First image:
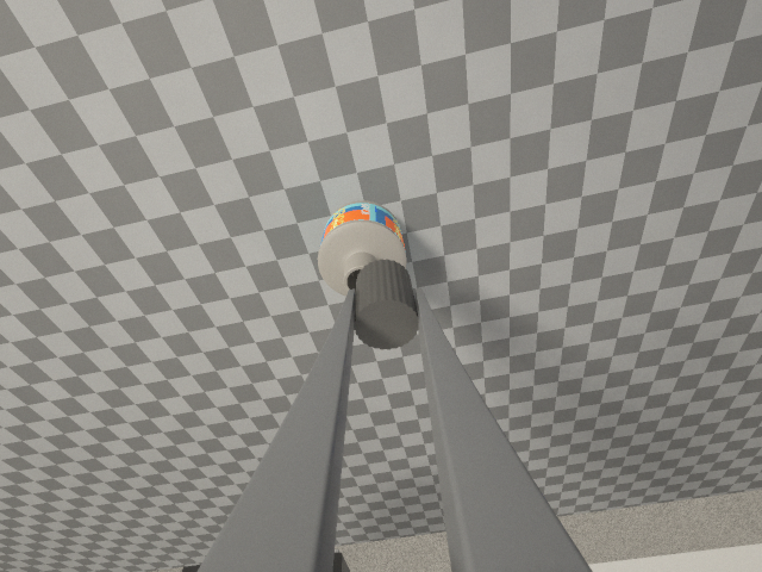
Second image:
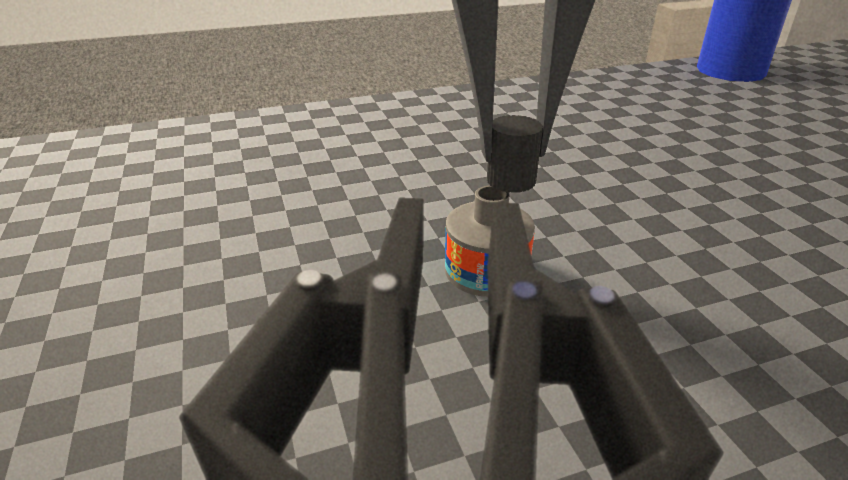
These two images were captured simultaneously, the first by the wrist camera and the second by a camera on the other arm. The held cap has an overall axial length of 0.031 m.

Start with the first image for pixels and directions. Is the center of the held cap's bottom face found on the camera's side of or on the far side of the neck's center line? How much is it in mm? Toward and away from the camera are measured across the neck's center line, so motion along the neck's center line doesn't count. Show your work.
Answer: The first image: leading end at (383, 282), neck at (361, 282)
The second image: leading end at (511, 180), neck at (492, 193)
Let g be the gap along the axis, d the offset away from the first image's camera, and s the offset to the right in the first image
s ≈ 10.4 mm
In the first image it looks 0.0 mm out along the axis: 0.55 g + 0.83 d - 0.05 s = 0.0
In the second image it looks 7.4 mm out along the axis: 0.87 g - 0.48 d + 0.12 s = 7.4
Solving: g = 5.4 mm, d = -3.0 mm
Answer: camera's side, 3.0 mm
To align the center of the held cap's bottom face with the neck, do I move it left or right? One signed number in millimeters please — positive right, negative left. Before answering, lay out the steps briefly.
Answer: Leading end at (383, 282), neck at (361, 282)
Gap along the axis ≈ 5.4 mm
Pushed straight on, it lands at (383, 276)
Its miss has a component of 21.3 px right
Scale that way ≈ 2.04 px/mm
Offset = 21.3 / 2.04 = 10.4 mm
Answer: -10.4
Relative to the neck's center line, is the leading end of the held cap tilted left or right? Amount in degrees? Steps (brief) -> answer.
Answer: Leading end at (383, 282)
30 mm back along its center line: (386, 324)
If it were straight, that would be at (386, 324)
The difference has a component of 0.0 px left
At about 2.54 px/mm, that's 0.0 / 2.54 = 0.0 mm
Its rear end leans asin(0.0 / 30) = 0° that way
Answer: 0°
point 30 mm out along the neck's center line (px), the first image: (360, 322)
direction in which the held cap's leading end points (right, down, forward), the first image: [-0.04, -0.53, 0.85]
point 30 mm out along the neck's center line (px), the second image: (496, 140)
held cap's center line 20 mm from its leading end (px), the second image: (514, 145)
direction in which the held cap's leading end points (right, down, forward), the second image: [0.00, 0.82, 0.58]
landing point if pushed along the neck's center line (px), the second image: (510, 189)
